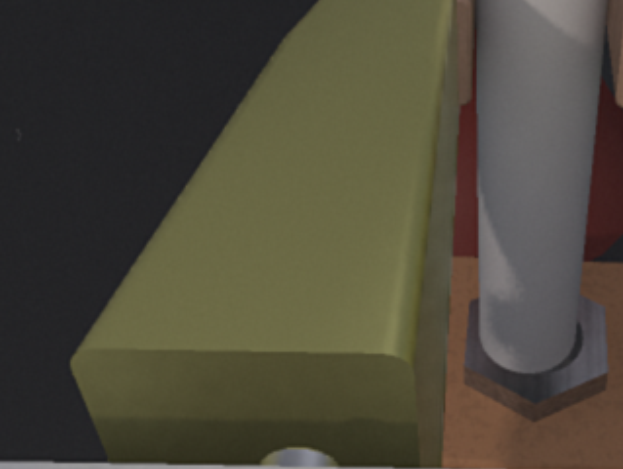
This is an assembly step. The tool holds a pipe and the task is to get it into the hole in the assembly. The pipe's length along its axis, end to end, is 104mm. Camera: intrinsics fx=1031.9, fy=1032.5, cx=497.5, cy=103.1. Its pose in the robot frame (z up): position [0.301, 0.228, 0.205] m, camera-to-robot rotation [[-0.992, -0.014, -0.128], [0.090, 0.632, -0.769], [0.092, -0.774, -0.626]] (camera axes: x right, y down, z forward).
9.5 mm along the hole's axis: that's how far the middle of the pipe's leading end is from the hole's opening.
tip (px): [527, 331]
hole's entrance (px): [536, 335]
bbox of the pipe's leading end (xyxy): [479, 292, 575, 373]
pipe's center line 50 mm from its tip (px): [535, 140]
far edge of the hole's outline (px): [538, 299]
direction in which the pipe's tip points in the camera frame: [-0.01, 0.73, 0.68]
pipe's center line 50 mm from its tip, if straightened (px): [537, 124]
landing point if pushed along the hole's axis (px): [525, 363]
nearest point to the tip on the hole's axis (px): [538, 303]
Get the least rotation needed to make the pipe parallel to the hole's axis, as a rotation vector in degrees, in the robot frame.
[4, -1, 0]
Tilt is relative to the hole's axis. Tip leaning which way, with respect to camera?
Away from the camera.
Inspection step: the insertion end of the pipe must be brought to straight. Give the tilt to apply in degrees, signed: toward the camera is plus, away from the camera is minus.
4°
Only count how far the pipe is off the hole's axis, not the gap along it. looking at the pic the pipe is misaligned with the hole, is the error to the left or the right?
to the left
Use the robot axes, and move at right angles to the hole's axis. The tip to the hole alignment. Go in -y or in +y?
-y
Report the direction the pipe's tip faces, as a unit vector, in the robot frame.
[-0.09, -0.06, -0.99]
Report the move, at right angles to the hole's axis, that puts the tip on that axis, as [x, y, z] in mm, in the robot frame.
[-2.8, -6.4, 0.2]
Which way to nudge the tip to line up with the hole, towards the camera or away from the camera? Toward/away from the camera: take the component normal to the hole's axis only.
away
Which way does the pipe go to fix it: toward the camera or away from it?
Away from the camera, 7 mm.
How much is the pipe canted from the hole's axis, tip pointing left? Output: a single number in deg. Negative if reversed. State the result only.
0
